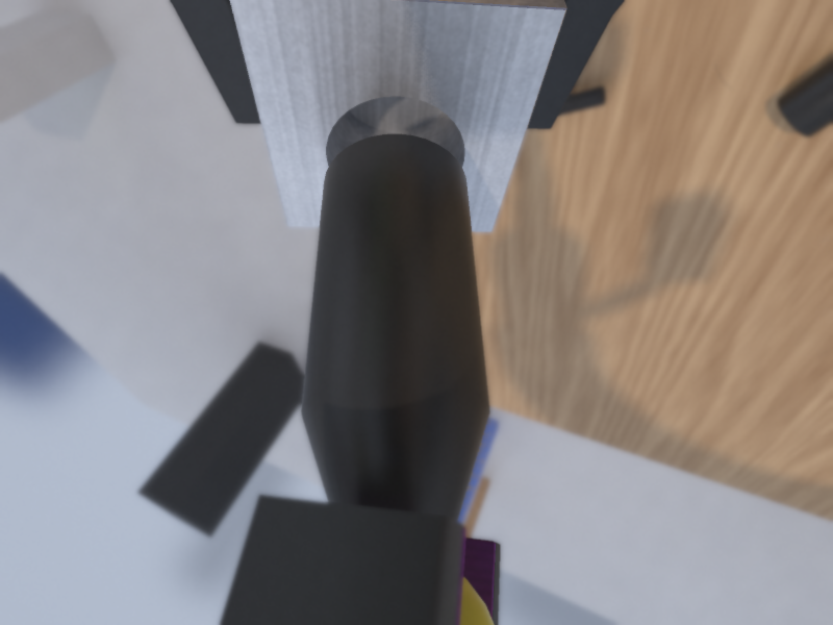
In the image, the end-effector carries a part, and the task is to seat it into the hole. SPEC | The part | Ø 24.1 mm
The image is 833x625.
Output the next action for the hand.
It's lined up and straight, so slide it straight in.
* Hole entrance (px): [395, 158]
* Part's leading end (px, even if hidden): [395, 191]
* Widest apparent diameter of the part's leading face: 137 px
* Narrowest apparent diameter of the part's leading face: 100 px
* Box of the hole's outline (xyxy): [326, 96, 464, 206]
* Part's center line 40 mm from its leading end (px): [396, 421]
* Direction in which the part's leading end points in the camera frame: [-0.02, -0.87, 0.49]
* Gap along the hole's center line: 8 mm
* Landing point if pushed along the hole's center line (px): [395, 158]
